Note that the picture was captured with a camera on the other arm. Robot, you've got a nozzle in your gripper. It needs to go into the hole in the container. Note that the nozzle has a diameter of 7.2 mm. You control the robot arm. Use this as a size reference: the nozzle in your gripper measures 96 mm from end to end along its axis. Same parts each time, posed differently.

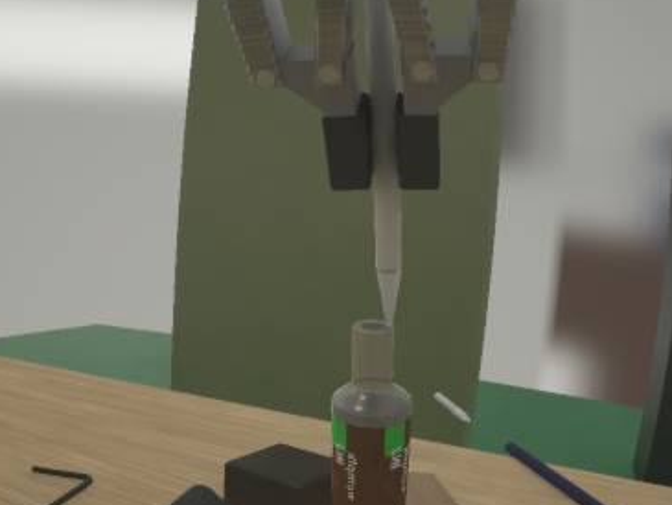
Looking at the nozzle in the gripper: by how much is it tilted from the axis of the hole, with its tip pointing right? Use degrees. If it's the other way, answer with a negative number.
2
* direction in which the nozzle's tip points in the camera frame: [0.06, 0.90, 0.43]
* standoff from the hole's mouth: 0.0002 m

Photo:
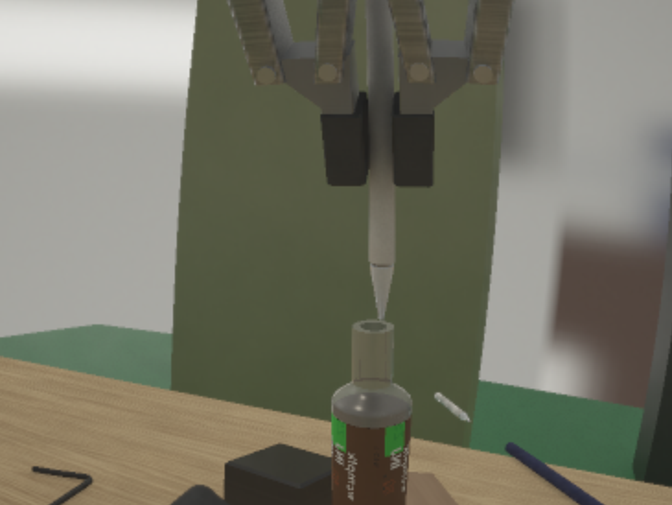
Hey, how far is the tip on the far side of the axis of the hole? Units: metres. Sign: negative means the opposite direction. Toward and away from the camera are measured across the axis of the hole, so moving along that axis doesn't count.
0.0047
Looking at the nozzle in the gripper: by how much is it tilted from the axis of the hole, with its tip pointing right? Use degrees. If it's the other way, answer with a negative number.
0
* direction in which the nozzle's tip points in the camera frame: [0.03, 0.90, 0.43]
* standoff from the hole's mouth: 0.0007 m

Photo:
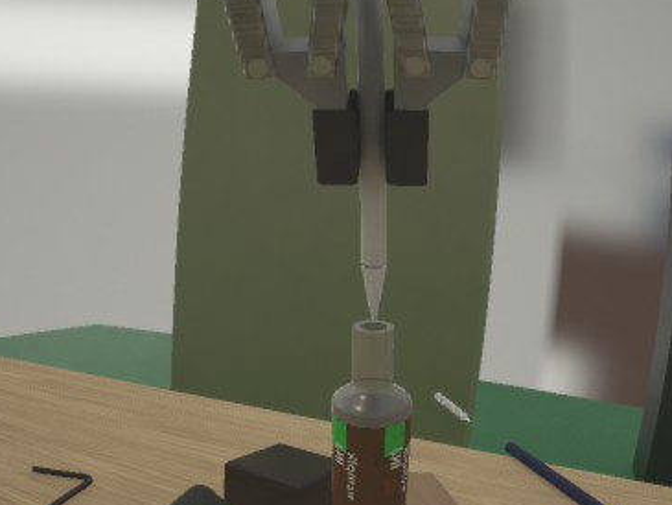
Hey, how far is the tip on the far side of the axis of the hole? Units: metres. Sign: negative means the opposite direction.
0.0022
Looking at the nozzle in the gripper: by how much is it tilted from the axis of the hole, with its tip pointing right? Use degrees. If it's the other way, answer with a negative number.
0
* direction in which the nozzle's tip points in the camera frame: [0.04, 0.88, 0.47]
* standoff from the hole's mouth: 0.0011 m

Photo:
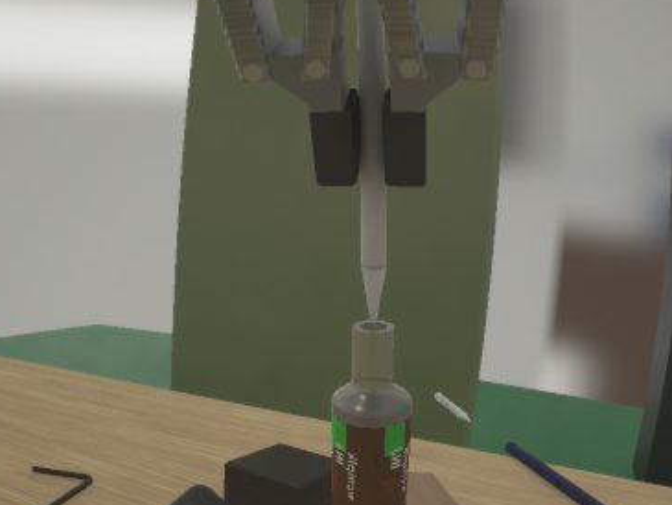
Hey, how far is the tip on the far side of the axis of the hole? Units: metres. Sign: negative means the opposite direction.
0.0000
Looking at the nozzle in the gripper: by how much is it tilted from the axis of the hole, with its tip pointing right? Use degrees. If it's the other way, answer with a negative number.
0
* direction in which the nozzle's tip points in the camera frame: [0.03, 0.90, 0.43]
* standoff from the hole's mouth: 0.0012 m

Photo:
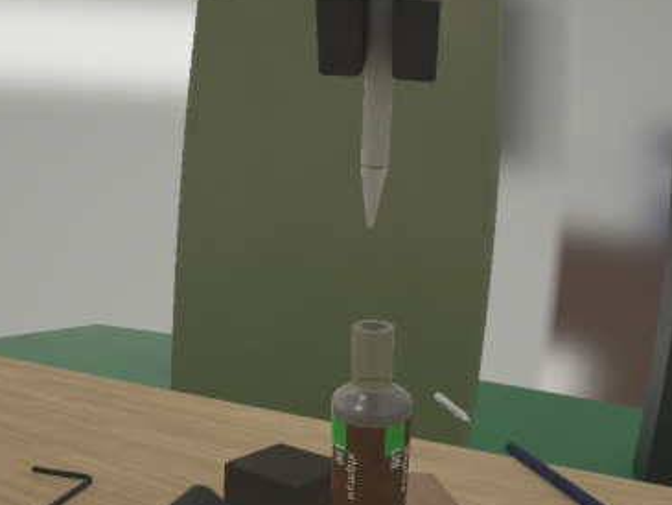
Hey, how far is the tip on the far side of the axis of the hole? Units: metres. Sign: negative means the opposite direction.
-0.0040
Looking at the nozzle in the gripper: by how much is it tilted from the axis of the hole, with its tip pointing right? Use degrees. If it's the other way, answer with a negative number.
-4
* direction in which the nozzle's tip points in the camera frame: [-0.03, 0.87, 0.50]
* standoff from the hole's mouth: 0.0297 m

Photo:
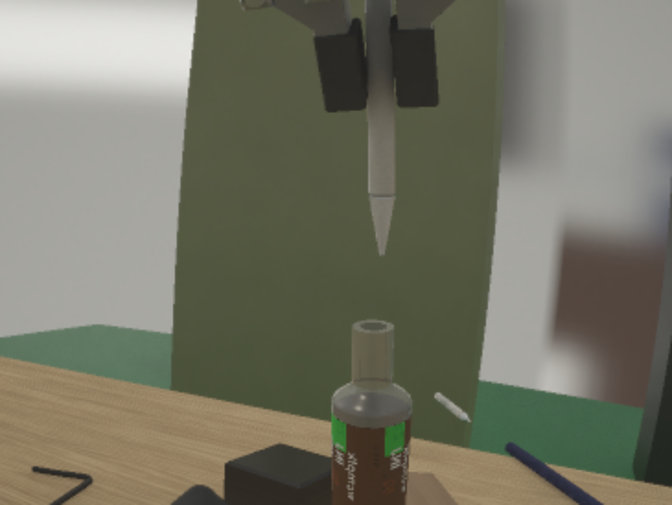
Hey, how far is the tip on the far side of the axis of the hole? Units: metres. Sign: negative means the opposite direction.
-0.0002
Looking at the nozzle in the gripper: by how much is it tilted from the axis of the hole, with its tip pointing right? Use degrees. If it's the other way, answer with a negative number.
0
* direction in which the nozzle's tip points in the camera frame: [0.03, 0.90, 0.43]
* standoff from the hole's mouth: 0.0214 m

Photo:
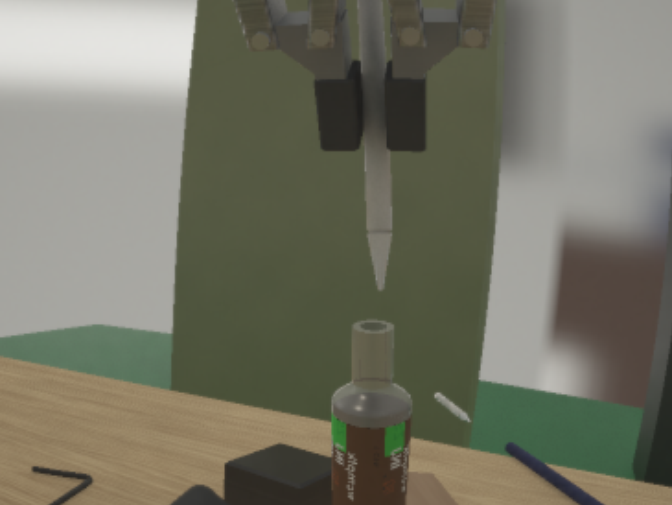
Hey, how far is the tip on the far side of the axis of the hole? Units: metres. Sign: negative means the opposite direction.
0.0011
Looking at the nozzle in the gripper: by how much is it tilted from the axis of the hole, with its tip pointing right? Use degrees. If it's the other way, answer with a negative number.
1
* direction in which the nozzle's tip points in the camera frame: [0.03, 0.96, 0.28]
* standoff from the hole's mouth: 0.0106 m

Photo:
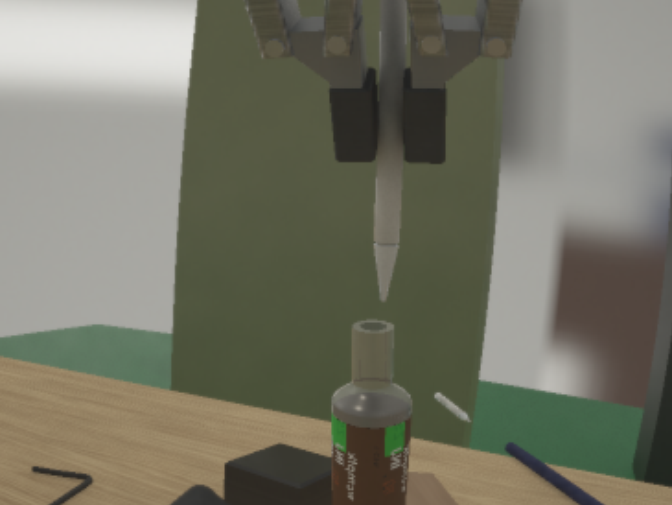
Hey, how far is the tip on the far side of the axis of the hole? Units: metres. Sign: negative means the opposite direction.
0.0018
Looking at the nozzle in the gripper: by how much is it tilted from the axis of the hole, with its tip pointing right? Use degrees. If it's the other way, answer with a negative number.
-2
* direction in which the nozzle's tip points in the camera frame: [-0.01, 0.91, 0.42]
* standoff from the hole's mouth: 0.0073 m
